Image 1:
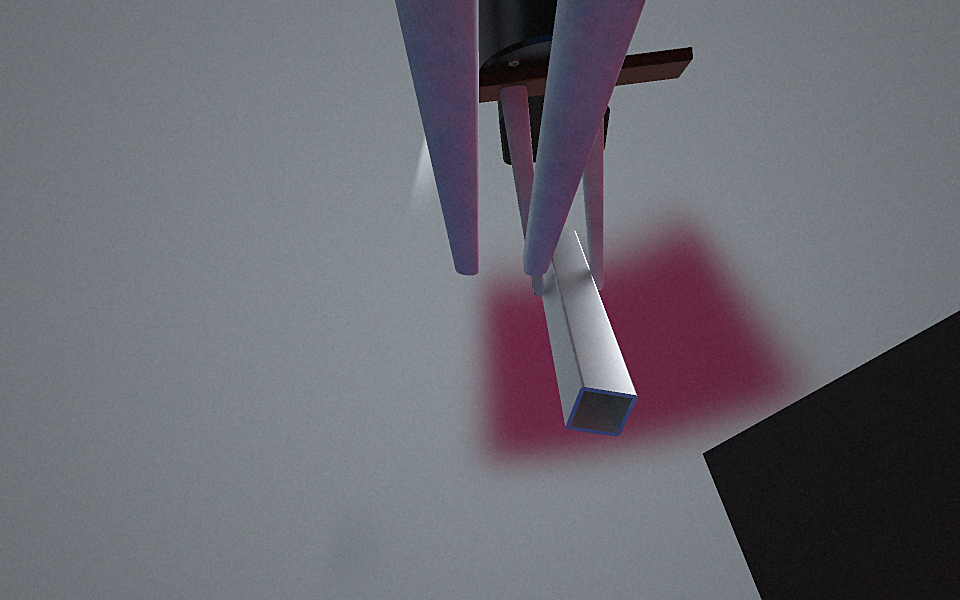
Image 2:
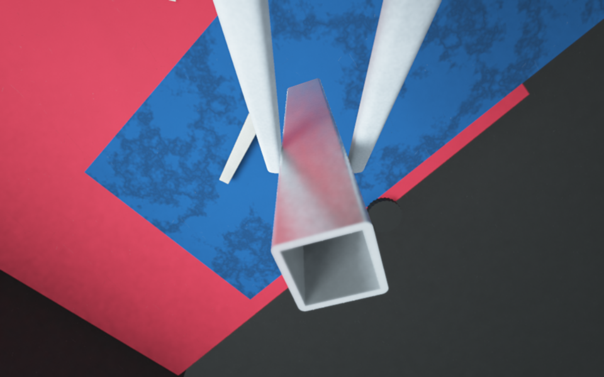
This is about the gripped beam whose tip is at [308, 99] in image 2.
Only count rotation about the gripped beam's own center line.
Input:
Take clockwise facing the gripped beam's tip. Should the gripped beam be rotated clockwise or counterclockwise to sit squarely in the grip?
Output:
counterclockwise
